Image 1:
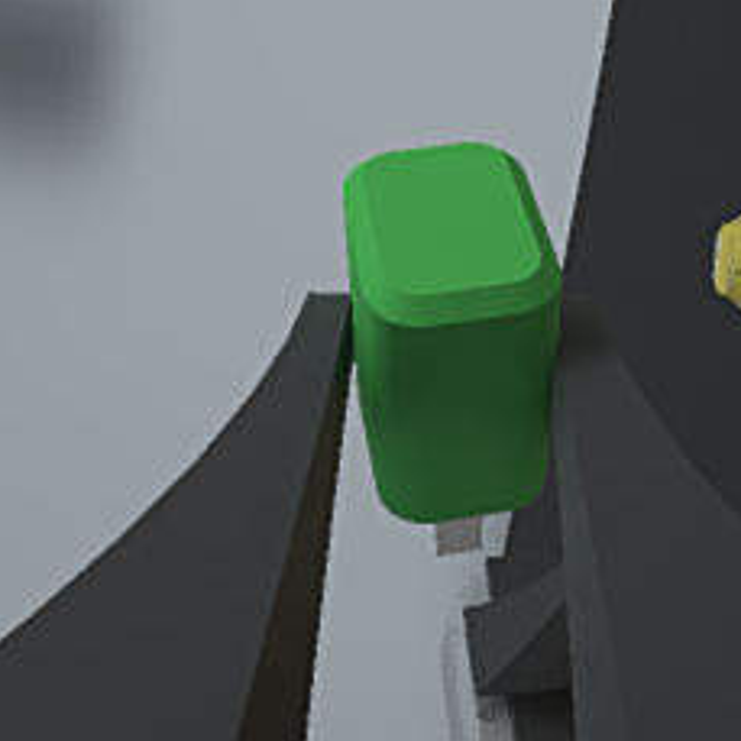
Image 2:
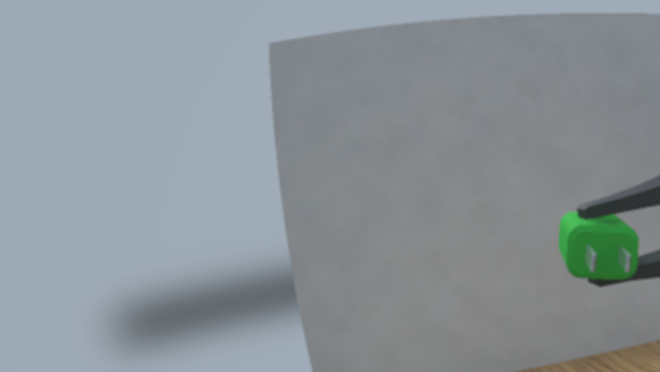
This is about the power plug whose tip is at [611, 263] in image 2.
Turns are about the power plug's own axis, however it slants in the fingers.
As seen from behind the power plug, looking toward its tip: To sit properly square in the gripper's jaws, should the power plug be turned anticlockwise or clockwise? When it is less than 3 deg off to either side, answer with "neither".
Clockwise
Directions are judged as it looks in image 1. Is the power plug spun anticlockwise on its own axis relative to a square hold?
Yes
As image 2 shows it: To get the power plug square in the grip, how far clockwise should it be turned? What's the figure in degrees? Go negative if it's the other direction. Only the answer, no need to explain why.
-12
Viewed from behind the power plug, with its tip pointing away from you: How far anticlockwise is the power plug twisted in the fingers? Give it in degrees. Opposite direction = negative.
12
